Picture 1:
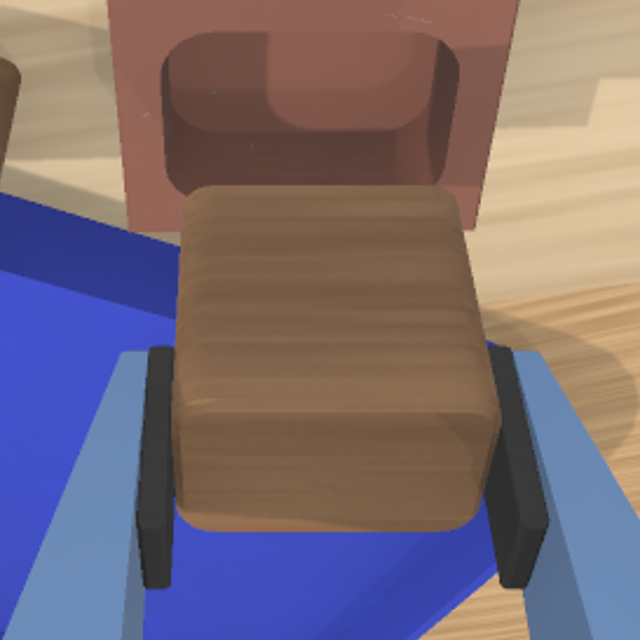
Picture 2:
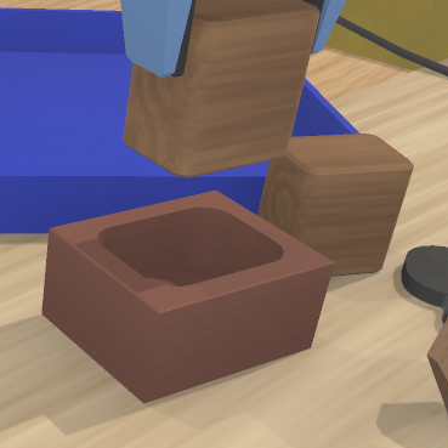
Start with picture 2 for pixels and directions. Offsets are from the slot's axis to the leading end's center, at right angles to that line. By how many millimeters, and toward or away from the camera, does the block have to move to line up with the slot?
1 mm toward the camera.
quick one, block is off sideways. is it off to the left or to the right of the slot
to the left
